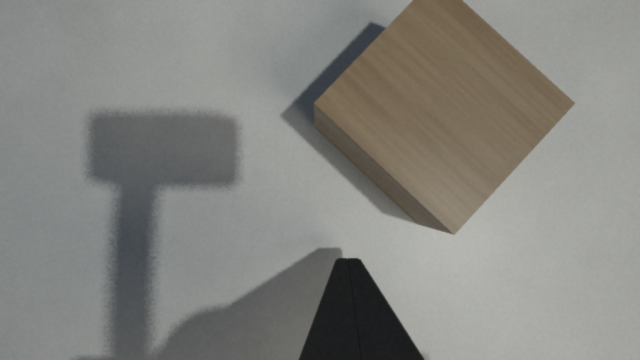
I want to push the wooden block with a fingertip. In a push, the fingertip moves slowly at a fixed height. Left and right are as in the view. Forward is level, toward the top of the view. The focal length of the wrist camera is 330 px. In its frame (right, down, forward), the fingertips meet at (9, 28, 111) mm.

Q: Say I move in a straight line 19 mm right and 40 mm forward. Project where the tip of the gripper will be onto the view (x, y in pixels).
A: (403, 146)

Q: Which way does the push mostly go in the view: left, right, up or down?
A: up

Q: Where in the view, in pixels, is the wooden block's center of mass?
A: (425, 117)

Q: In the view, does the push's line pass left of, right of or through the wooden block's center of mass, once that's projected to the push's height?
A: Through it

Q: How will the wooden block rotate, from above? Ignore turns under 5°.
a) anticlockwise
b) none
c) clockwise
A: b

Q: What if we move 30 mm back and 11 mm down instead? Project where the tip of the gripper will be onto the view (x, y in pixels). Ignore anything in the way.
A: (345, 338)
